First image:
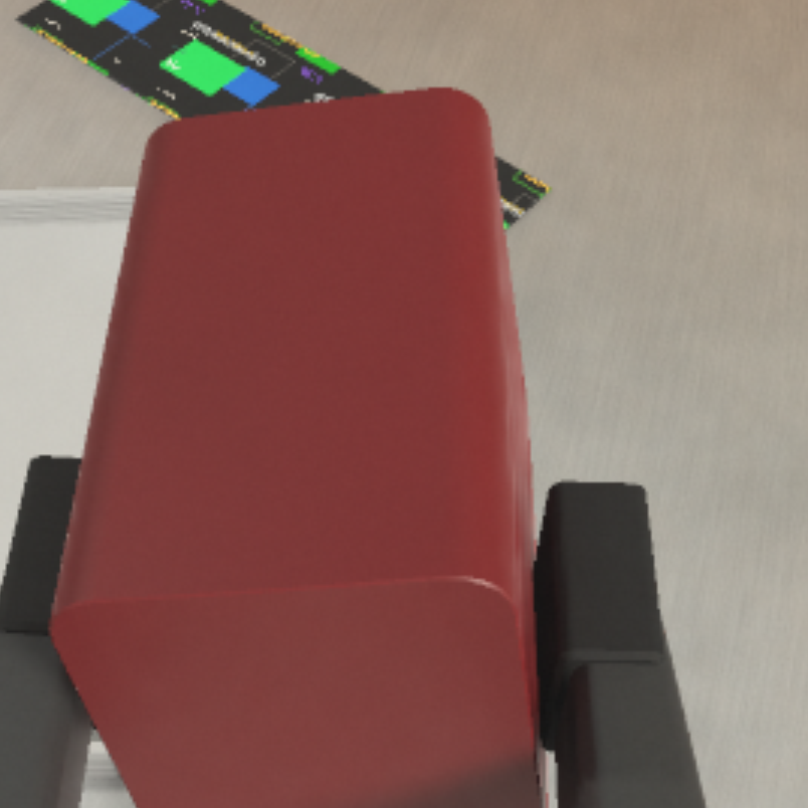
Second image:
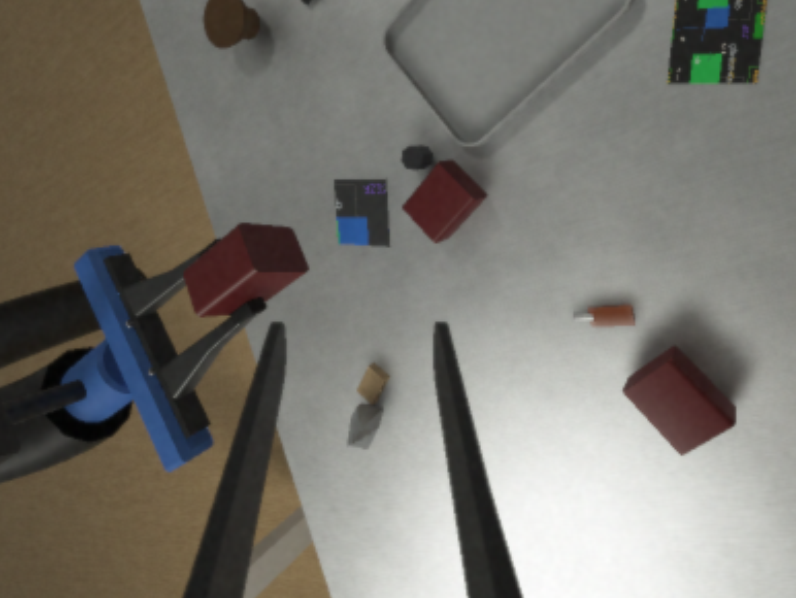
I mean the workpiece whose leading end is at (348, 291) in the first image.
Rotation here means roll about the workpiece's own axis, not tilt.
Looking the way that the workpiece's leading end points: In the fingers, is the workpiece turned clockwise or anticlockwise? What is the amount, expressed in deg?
11° anticlockwise
